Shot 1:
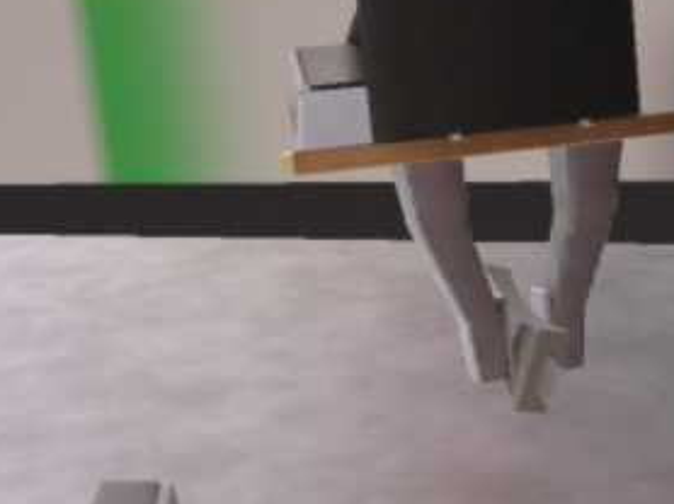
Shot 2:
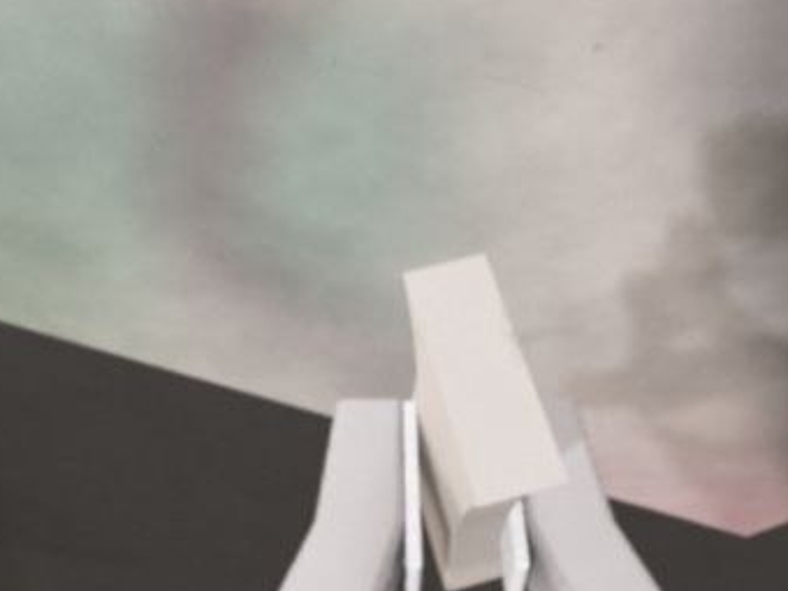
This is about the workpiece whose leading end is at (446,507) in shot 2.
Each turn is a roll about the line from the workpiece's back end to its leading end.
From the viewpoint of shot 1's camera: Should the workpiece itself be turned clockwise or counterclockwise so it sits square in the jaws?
Counterclockwise
